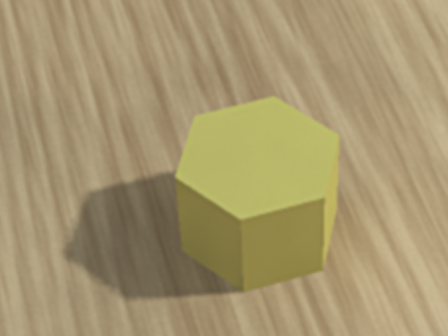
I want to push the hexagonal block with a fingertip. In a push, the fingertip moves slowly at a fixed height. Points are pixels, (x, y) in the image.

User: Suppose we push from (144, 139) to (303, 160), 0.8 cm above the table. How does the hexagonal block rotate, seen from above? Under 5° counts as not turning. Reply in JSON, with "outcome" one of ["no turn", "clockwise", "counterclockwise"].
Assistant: {"outcome": "clockwise"}
